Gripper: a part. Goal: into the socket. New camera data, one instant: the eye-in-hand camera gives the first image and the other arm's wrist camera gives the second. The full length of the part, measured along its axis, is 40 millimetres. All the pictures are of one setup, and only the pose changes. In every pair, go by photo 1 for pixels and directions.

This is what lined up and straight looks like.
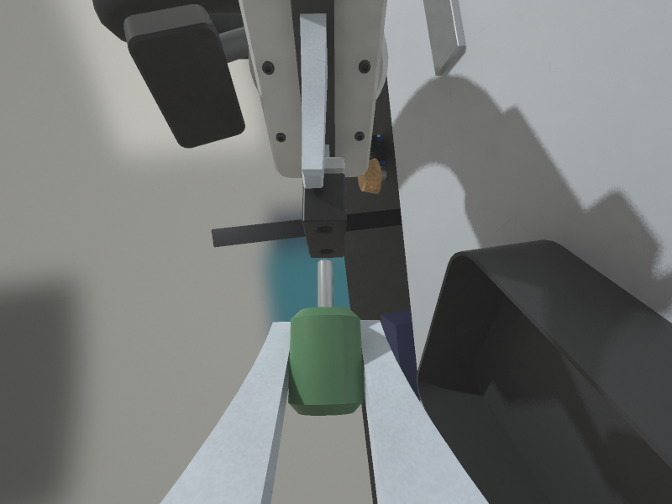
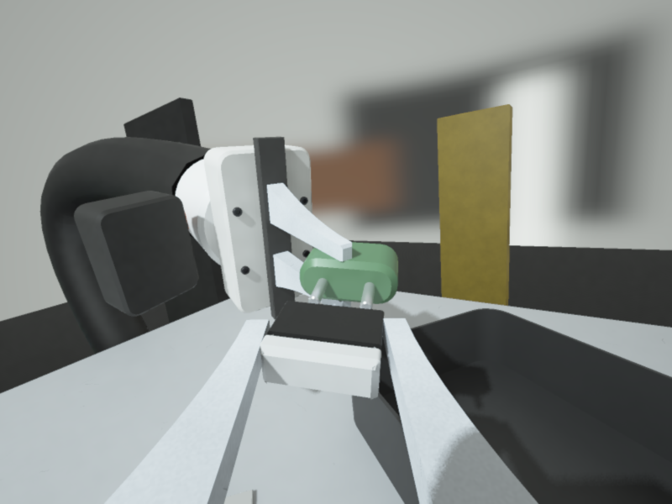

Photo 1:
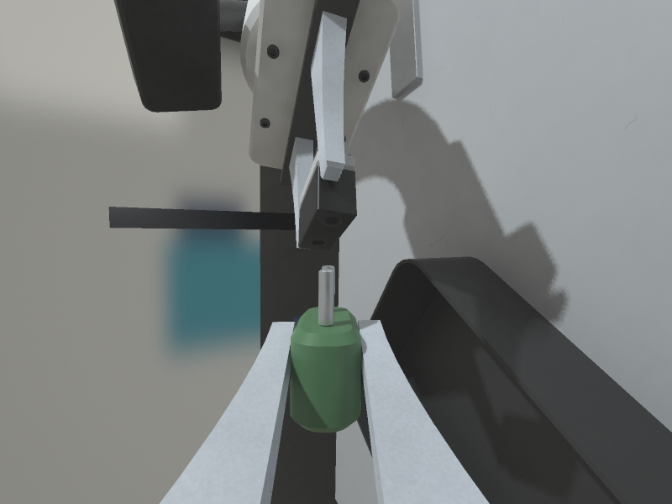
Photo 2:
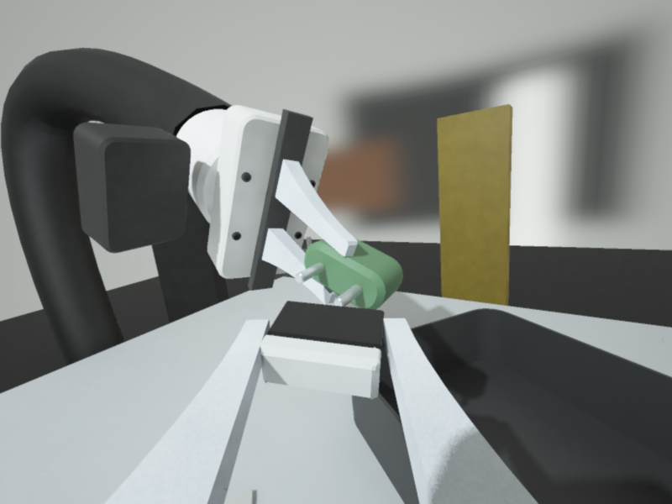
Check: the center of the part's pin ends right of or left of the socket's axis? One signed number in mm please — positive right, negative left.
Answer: 1.0

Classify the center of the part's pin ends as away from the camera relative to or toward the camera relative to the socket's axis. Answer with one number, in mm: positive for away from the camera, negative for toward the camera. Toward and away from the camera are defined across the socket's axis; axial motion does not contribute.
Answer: -9.4

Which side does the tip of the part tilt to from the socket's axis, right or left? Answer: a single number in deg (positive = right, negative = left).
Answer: 0

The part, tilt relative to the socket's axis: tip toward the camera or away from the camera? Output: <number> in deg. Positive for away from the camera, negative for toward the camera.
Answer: -22

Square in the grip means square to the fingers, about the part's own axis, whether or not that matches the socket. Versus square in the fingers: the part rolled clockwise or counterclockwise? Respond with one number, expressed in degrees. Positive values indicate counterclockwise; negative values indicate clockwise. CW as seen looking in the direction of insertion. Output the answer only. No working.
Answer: 0
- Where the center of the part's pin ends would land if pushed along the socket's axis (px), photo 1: (327, 221)

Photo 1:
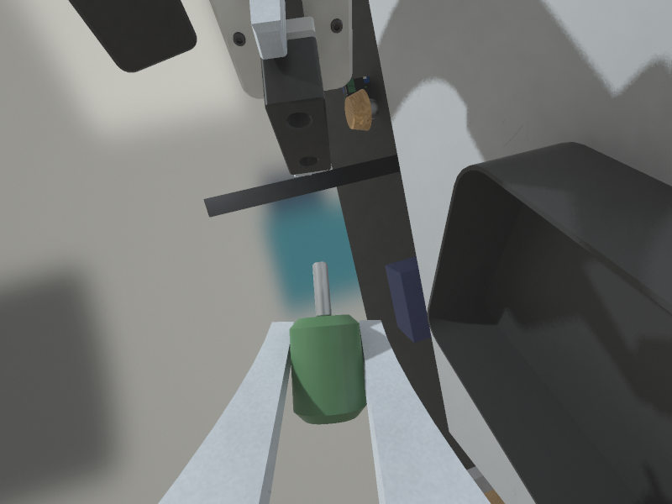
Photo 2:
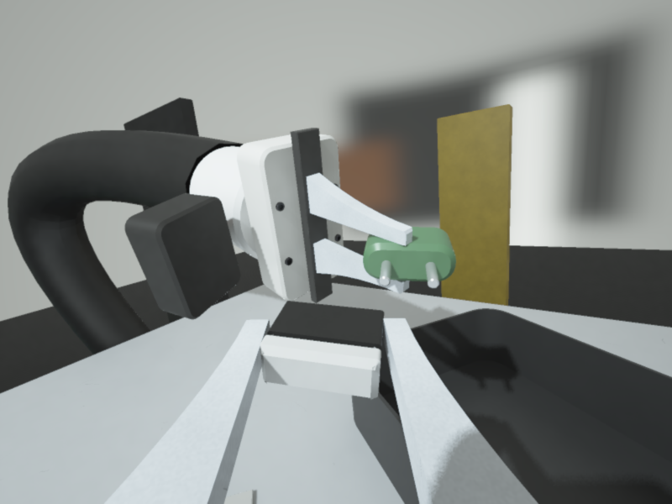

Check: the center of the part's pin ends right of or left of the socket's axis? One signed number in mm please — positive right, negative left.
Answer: 0.5

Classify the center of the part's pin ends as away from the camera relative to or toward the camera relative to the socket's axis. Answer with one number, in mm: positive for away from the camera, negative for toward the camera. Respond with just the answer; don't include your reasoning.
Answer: 24.8

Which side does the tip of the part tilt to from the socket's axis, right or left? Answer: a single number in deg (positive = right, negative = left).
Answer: 3

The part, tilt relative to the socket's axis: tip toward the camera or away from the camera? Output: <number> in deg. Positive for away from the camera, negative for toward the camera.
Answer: 0

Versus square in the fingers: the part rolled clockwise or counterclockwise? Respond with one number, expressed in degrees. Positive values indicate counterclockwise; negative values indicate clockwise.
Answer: 0
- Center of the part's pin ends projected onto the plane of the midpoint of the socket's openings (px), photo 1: (310, 185)

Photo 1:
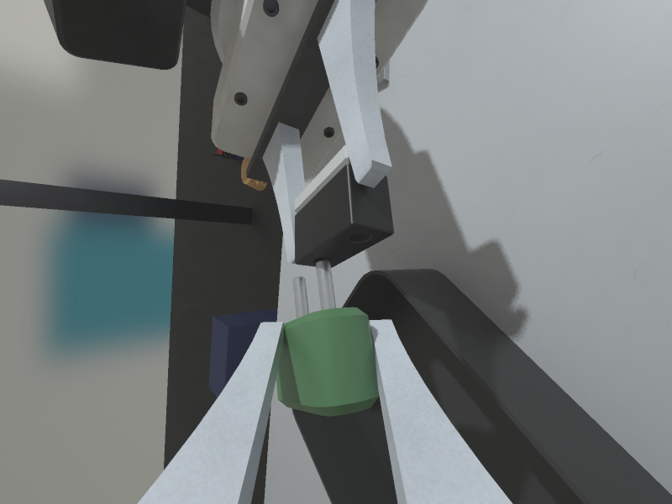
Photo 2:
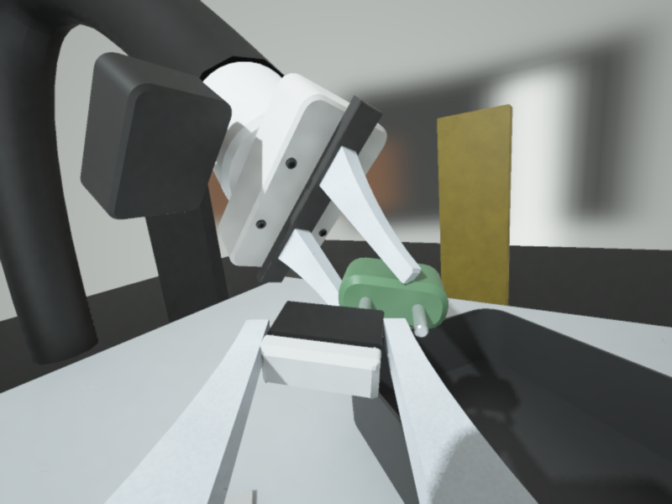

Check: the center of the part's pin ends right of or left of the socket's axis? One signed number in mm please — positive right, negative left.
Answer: -9.0

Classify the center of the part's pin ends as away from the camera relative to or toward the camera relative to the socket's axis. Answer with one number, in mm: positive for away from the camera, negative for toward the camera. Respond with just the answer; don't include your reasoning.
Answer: 16.2

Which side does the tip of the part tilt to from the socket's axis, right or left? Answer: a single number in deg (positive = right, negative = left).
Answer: -5

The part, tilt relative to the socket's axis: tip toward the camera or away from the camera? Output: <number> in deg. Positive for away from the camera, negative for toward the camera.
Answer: -2

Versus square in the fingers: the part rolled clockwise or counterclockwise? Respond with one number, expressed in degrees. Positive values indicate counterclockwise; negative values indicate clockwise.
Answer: -28
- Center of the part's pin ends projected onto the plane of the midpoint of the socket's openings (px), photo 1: (309, 269)

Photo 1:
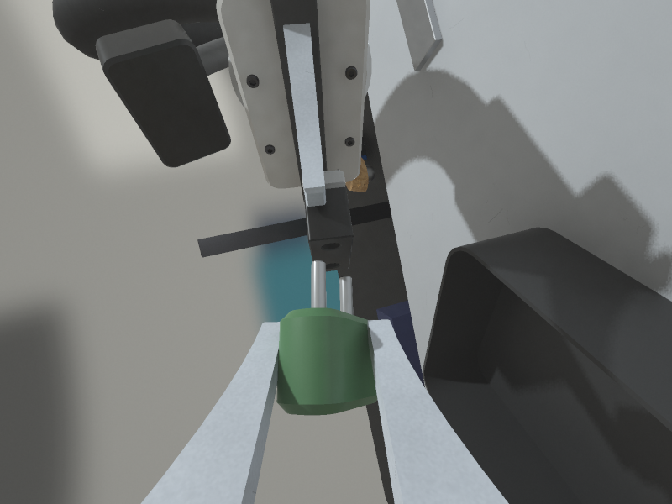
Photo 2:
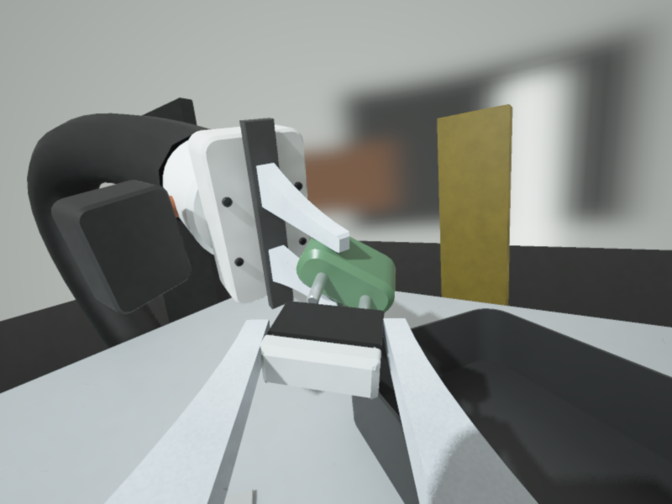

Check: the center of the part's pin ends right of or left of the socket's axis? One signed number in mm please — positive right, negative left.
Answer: 0.0

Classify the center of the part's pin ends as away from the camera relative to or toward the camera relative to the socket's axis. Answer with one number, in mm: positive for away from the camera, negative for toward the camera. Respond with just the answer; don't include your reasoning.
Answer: 0.2

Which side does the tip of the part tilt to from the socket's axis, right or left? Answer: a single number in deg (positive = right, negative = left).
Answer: 6

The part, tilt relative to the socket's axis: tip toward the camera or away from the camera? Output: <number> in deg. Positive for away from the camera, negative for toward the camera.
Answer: 1

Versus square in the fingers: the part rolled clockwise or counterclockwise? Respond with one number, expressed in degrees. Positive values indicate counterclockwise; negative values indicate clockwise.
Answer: 27
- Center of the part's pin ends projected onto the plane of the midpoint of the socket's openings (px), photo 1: (331, 257)
